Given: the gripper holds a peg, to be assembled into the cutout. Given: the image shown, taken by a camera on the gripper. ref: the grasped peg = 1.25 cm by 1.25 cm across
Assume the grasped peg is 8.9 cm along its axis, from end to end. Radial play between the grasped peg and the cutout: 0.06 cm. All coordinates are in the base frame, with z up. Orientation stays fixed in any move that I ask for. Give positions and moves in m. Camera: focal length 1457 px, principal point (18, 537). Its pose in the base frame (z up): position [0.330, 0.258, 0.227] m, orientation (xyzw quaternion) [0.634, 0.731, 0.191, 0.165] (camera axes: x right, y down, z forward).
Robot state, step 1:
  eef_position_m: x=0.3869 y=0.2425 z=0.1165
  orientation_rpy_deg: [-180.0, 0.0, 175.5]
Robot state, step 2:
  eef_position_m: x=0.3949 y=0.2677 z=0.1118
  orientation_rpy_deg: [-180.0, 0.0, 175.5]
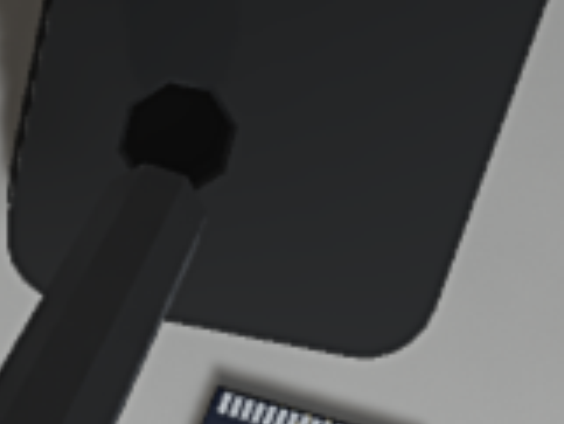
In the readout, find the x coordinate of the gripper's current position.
0.3949

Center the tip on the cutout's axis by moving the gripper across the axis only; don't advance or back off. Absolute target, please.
x=0.3906 y=0.2718 z=0.1118
